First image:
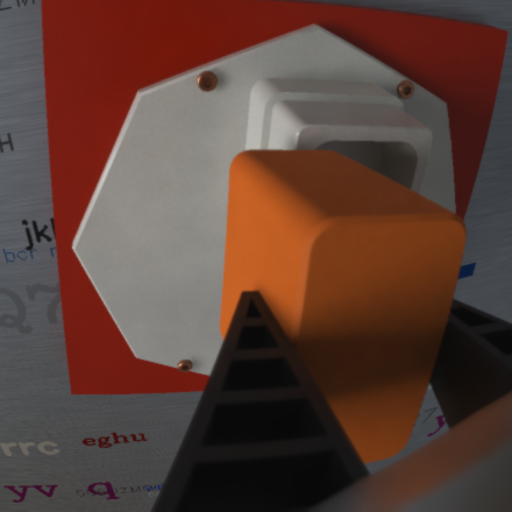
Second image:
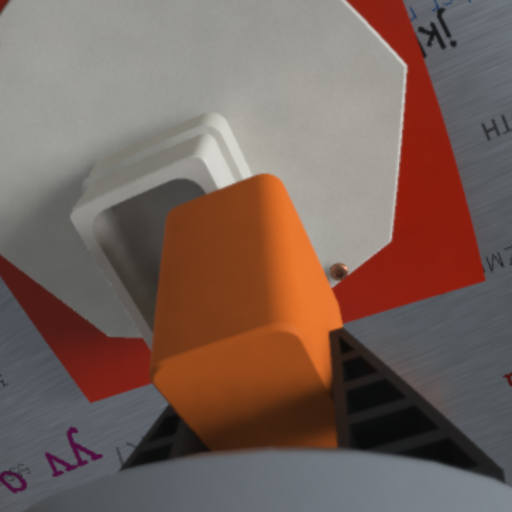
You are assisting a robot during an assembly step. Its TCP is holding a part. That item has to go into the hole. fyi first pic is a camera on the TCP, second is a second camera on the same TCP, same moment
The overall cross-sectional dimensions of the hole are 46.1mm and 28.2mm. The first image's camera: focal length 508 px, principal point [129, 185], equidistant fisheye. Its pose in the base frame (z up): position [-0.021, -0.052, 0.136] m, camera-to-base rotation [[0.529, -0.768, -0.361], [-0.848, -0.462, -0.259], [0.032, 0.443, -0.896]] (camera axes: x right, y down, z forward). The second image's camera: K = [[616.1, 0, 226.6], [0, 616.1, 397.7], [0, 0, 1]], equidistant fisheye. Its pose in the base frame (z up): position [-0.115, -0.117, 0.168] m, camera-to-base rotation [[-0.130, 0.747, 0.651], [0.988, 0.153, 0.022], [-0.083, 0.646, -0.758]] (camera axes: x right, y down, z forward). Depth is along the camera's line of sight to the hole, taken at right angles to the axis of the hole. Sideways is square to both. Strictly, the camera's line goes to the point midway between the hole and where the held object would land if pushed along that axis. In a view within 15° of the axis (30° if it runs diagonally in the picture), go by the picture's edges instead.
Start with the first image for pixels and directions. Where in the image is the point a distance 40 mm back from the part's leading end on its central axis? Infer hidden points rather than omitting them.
[360, 351]
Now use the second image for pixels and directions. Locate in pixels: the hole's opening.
[183, 278]
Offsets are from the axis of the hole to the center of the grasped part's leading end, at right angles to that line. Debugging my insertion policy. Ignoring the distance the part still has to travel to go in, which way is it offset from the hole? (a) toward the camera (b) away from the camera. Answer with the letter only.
a
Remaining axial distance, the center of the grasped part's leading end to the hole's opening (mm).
6 mm
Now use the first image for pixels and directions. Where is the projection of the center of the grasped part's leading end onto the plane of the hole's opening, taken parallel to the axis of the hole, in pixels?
[274, 234]
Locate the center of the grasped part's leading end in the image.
[281, 249]
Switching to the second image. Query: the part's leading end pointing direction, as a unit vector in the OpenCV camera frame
[-0.01, -0.77, 0.63]
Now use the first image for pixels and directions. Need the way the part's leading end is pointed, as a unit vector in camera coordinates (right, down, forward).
[-0.02, -0.26, 0.97]
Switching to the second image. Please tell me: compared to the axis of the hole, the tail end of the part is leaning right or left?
right
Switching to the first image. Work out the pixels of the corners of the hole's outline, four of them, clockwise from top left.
[310, 140], [422, 142], [376, 305], [278, 314]
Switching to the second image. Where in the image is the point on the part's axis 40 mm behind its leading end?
[268, 411]
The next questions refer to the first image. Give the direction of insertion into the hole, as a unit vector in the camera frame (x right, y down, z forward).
[-0.03, -0.44, 0.90]
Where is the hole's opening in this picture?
[349, 233]
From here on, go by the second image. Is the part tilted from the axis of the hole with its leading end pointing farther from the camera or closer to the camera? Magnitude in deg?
closer, 9.2 degrees
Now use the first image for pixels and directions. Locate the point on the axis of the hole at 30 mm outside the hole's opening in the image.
[408, 316]
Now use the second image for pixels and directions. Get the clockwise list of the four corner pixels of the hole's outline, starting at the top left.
[83, 219], [194, 170], [276, 336], [174, 369]
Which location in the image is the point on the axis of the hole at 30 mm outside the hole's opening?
[161, 355]
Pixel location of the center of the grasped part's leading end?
[258, 265]
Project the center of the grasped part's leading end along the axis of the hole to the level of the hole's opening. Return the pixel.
[259, 253]
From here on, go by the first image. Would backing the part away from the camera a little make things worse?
No
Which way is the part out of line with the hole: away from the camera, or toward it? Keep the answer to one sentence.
It is out of line toward the camera.
